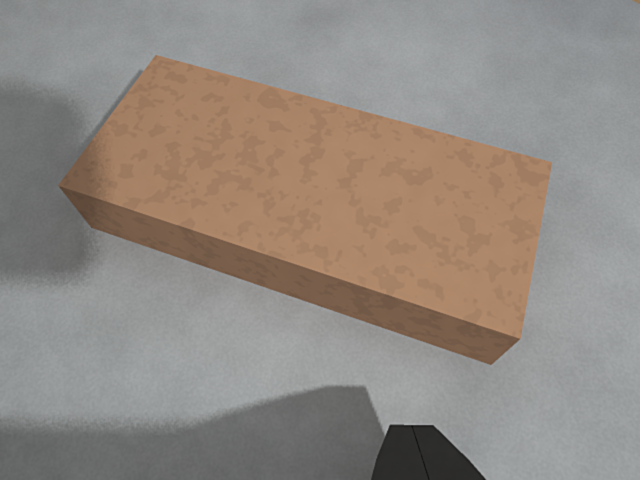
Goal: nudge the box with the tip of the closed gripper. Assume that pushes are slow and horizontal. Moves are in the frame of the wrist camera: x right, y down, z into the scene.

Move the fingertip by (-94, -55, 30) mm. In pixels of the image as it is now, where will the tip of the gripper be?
(22, 180)

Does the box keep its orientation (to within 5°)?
Yes

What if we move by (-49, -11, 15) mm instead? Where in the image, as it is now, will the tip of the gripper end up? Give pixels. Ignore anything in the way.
(181, 369)

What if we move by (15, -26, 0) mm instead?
(484, 313)
